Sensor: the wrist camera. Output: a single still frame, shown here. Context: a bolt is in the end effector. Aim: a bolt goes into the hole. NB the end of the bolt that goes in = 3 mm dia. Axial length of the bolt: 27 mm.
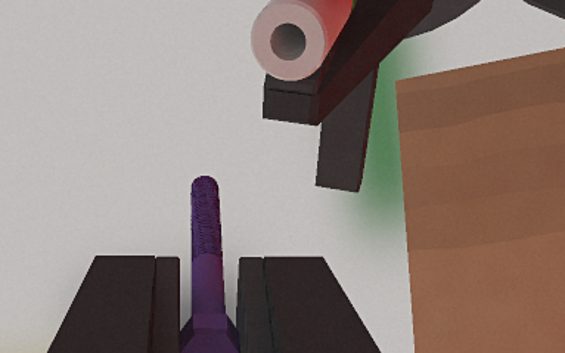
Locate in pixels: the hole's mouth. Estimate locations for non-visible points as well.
x=288, y=42
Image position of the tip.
x=204, y=187
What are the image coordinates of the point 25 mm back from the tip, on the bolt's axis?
x=209, y=340
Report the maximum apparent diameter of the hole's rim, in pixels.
38 px
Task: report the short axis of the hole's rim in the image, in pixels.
36 px
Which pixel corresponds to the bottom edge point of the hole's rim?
x=286, y=60
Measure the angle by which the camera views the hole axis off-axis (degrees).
21 degrees
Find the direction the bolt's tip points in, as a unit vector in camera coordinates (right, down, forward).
[-0.01, -0.64, 0.76]
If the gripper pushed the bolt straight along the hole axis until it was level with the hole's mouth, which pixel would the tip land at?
x=261, y=103
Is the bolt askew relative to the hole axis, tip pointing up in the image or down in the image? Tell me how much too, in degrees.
Up, 2 degrees
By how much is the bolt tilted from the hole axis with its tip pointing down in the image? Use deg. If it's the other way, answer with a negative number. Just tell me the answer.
-2
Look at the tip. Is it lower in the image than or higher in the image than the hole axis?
Lower
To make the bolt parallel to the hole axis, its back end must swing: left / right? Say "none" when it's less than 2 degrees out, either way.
Left
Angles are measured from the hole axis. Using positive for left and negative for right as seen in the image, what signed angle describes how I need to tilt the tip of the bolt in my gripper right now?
-18°
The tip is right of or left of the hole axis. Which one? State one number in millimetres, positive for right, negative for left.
-2.9
